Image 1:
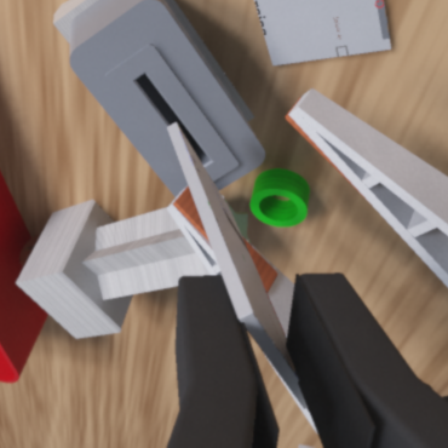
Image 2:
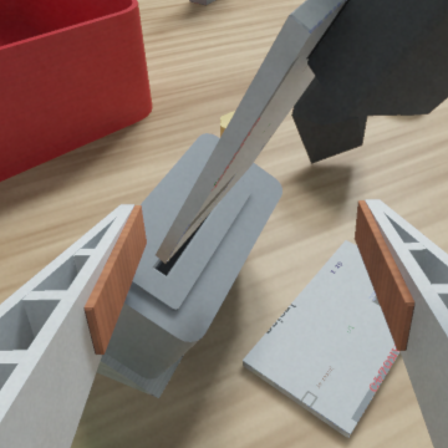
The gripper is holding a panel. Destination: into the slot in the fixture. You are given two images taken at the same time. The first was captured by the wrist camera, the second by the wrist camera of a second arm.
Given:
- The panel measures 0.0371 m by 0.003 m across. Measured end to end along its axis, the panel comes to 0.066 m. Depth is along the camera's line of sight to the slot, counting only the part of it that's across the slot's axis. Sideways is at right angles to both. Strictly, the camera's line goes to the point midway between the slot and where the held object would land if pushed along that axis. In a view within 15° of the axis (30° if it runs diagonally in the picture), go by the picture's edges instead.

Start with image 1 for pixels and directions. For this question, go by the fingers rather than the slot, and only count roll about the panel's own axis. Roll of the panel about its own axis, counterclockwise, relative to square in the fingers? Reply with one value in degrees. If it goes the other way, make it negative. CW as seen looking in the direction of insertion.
30
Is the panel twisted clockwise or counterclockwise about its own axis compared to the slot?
clockwise
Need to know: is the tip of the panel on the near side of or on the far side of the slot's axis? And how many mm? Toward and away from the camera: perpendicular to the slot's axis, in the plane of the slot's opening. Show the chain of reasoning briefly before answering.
Image 1: tip at (199, 168), slot at (174, 122)
Image 2: tip at (207, 207), slot at (194, 224)
Let g be the gap along the axis, d the offset away from image 1's camera, and s the offset to the right in image 1
s ≈ 2.3 mm
In image 1 it looks 15.0 mm out along the axis: 0.46 g + 0.89 d - 0.01 s = 15.0
In image 2 it looks 5.1 mm out along the axis: 0.63 g - 0.75 d - 0.22 s = 5.1
Solving: g = 17.9 mm, d = 7.6 mm
Answer: 7.6 mm to the far side
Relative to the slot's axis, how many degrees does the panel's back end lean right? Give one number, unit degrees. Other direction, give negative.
2
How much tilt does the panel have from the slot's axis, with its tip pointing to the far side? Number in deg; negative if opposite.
-8
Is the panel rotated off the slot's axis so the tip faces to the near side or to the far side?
near side
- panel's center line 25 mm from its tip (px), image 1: (223, 227)
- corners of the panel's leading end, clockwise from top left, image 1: (166, 126), (176, 121), (228, 206), (220, 210)
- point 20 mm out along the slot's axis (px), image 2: (223, 182)
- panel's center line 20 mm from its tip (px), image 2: (236, 161)
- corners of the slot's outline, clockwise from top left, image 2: (217, 181), (227, 188), (167, 275), (155, 267)
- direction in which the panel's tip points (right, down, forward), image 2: [-0.37, 0.40, 0.84]
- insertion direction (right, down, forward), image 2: [-0.44, 0.49, 0.75]
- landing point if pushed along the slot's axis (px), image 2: (181, 243)
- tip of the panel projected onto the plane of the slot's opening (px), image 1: (188, 140)
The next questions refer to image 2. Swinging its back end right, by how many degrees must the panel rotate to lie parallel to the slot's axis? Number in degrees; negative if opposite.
1
